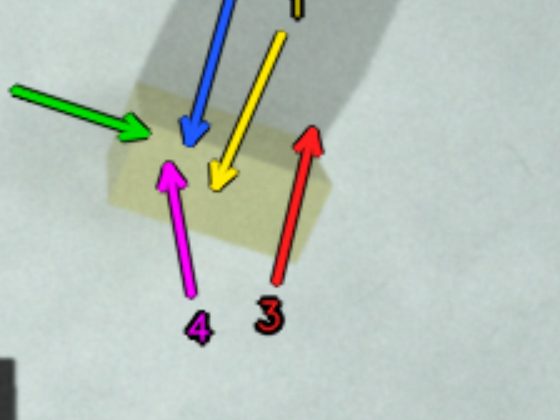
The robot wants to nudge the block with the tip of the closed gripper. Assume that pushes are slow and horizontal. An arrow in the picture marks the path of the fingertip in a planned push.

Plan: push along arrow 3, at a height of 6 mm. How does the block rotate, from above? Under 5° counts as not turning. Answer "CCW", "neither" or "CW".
CCW
